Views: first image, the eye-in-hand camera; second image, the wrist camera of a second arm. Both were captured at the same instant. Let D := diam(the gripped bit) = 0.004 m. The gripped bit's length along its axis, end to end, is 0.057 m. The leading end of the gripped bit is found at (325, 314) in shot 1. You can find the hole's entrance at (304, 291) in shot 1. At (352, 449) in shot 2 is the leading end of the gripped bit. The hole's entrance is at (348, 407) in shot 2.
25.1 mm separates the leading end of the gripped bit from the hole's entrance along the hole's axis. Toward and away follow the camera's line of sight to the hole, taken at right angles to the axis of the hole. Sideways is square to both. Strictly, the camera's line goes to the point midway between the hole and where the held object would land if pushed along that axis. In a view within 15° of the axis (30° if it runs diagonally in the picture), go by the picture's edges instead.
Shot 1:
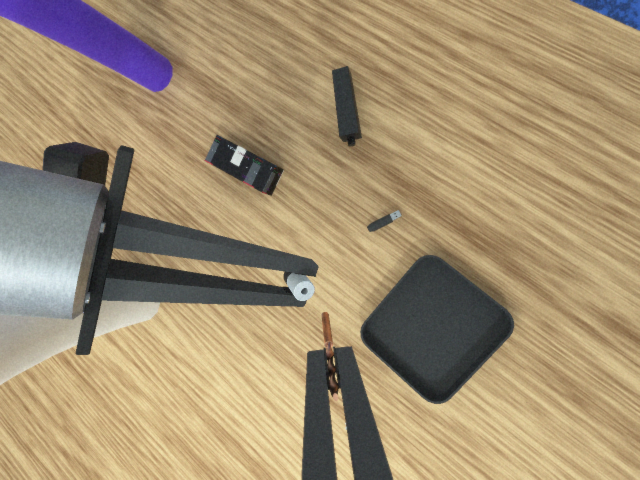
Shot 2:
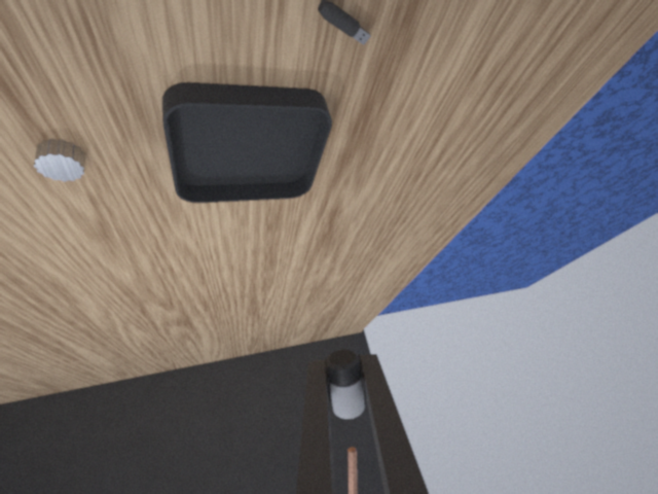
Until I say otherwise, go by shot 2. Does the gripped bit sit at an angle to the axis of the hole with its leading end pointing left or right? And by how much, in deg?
6.6° right
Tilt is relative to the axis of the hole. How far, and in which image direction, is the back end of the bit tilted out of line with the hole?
6.6° to the left
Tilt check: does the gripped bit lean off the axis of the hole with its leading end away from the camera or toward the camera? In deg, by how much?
16.5° away
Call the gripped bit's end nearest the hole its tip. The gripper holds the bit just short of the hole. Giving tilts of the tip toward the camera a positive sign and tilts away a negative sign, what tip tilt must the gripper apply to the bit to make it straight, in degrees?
+16.5°
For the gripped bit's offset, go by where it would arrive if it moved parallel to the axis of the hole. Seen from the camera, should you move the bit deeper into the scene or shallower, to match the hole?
Shallower
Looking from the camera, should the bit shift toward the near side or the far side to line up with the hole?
Near side
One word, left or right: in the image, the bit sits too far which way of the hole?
left
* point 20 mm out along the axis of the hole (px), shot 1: (316, 307)
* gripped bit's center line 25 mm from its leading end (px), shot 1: (328, 344)
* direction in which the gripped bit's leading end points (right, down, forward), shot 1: [-0.06, -0.34, 0.94]
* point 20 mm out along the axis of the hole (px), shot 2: (353, 446)
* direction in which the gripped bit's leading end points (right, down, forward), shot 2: [-0.02, -1.00, 0.00]
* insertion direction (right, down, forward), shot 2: [-0.12, -0.95, -0.29]
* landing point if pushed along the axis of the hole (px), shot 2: (345, 402)
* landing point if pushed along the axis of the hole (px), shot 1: (309, 293)
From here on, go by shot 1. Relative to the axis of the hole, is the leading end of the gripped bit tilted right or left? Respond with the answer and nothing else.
right
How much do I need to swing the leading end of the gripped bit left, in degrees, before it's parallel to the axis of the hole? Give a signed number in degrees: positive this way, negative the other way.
15.5
